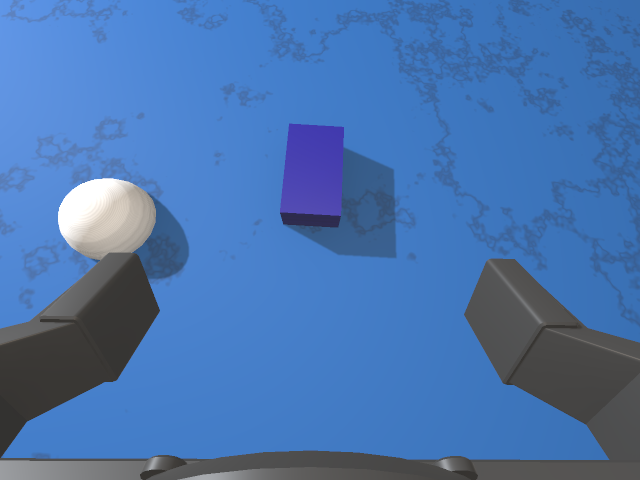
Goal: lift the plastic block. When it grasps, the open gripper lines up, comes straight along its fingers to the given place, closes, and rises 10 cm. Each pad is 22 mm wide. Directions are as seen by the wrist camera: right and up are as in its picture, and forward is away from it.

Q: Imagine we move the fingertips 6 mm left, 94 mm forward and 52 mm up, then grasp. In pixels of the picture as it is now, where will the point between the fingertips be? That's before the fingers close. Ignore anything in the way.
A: (307, 182)

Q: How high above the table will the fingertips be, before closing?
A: 14 mm

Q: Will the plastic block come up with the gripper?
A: Yes

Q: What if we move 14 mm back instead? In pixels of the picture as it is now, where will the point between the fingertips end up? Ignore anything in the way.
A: (312, 293)

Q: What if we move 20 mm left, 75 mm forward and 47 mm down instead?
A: (282, 346)

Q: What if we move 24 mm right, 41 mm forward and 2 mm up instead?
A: (368, 268)

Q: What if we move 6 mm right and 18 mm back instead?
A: (335, 297)

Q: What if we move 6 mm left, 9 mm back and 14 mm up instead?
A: (293, 242)

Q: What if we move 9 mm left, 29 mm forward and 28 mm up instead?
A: (294, 208)
